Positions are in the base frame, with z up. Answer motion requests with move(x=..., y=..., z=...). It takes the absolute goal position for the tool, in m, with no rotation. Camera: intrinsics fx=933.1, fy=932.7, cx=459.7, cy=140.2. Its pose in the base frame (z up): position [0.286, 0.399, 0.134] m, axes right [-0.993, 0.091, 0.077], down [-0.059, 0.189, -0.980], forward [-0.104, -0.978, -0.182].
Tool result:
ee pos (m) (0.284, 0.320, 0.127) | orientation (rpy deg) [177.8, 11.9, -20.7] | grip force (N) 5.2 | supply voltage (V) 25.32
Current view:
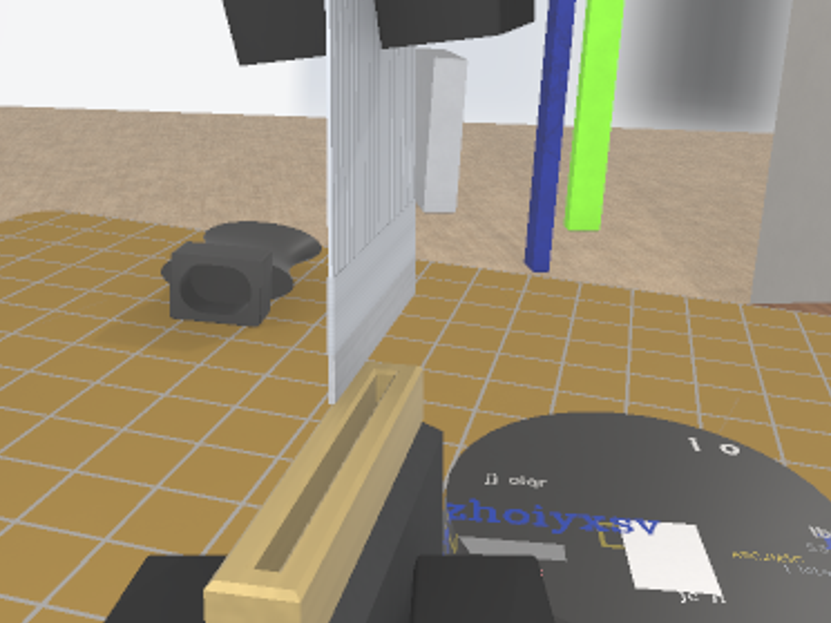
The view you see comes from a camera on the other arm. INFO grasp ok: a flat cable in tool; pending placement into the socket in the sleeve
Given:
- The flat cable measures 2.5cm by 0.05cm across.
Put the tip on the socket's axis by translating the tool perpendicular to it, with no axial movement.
move(x=0.287, y=0.339, z=0.127)
